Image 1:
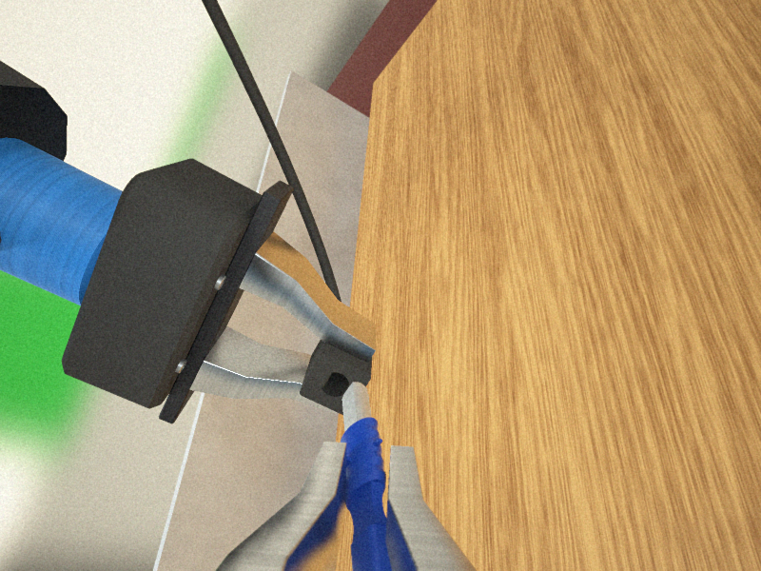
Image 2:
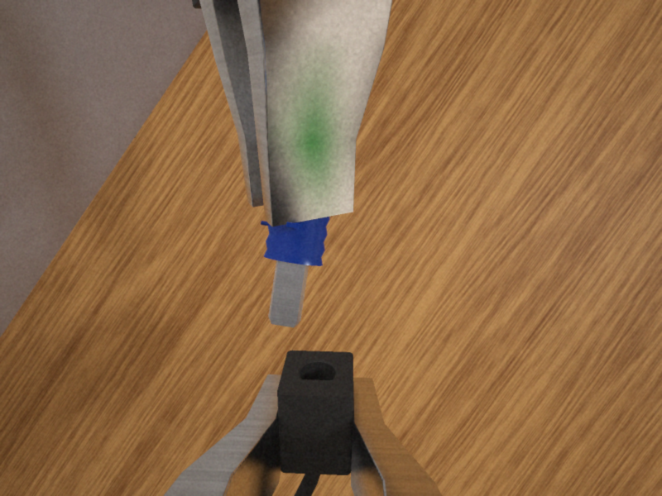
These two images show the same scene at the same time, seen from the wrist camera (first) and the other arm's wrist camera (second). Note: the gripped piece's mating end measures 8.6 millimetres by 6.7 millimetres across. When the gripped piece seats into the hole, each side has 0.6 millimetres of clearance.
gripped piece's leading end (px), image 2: (283, 323)

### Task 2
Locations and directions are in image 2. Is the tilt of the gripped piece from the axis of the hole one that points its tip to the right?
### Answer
no

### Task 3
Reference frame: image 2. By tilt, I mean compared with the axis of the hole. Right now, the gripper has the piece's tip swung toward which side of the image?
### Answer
Left
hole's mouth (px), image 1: (335, 385)
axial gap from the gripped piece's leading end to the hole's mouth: 12.2 mm
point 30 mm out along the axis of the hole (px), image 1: (323, 445)
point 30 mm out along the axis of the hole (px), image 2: (317, 267)

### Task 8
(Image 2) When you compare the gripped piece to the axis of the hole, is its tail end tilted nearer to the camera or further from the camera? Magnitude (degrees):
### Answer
13.1° further
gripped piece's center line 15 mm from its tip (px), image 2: (292, 268)
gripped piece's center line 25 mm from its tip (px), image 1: (361, 459)
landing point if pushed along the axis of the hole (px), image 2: (285, 362)
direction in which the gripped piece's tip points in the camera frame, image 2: [-0.15, 0.98, 0.09]
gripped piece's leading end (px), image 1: (353, 389)
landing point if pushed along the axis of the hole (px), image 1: (356, 369)
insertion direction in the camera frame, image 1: [0.01, -0.35, 0.94]
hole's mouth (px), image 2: (317, 371)
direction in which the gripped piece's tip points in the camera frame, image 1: [-0.14, -0.55, 0.82]

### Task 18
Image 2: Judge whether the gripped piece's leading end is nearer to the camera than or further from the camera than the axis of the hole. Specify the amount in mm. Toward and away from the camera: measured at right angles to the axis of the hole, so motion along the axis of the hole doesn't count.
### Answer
4.5 mm further

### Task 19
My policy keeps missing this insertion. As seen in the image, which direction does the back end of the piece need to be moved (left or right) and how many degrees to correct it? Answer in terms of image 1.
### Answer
Left, 10.5 degrees

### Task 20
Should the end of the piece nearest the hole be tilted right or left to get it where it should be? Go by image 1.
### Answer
right
